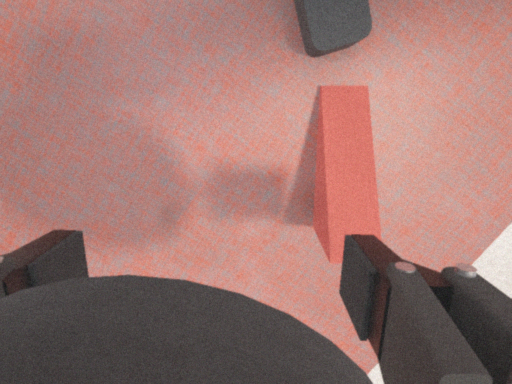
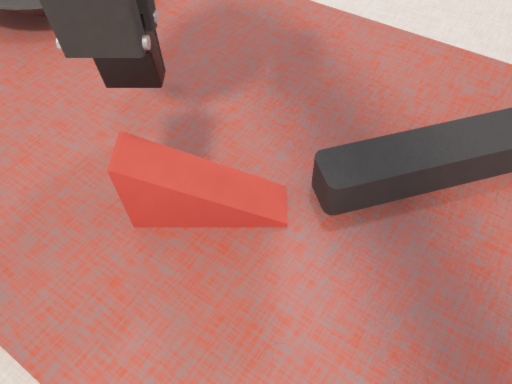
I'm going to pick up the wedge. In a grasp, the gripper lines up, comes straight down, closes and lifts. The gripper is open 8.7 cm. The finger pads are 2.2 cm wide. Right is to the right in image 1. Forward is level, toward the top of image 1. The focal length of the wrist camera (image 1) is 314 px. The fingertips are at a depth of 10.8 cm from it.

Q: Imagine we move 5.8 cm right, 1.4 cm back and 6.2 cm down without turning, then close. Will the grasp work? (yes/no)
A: yes

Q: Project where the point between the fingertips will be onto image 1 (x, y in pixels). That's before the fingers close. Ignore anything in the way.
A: [337, 230]

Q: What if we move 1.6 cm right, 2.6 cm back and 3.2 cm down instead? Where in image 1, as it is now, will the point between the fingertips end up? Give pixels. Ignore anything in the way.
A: [260, 278]

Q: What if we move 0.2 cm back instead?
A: [214, 268]
